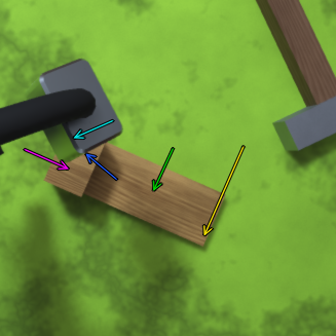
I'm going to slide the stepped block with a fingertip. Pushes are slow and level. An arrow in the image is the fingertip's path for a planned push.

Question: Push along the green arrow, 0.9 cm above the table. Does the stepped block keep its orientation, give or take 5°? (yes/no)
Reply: no
